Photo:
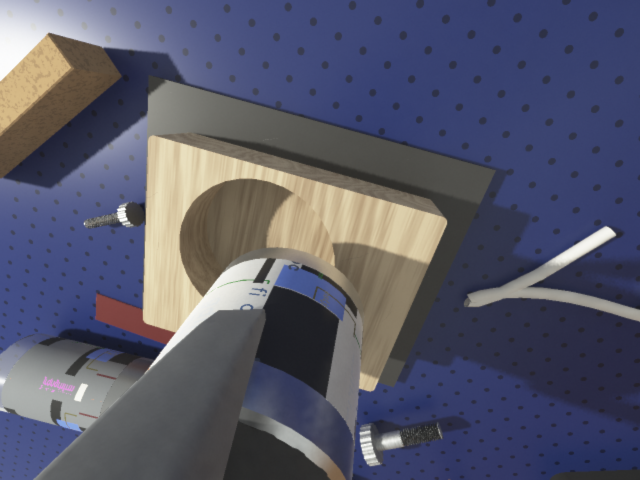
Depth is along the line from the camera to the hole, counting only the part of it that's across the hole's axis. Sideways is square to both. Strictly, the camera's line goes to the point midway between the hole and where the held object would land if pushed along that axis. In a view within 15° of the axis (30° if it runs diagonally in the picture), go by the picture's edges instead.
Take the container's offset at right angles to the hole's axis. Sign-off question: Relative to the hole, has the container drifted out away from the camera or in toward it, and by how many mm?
Out away from the camera, 6.2 mm
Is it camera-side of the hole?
No.
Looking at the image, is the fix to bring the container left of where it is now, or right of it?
The fix is to bring it left.
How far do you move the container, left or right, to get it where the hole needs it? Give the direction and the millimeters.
25.0 mm left
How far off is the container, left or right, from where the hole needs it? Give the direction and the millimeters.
25.0 mm right
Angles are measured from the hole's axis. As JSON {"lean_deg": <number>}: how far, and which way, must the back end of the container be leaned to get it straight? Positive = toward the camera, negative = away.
{"lean_deg": 8}
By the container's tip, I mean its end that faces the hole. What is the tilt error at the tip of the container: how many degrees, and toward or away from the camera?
8° toward the camera
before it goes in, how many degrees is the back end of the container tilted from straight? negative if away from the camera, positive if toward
-8°
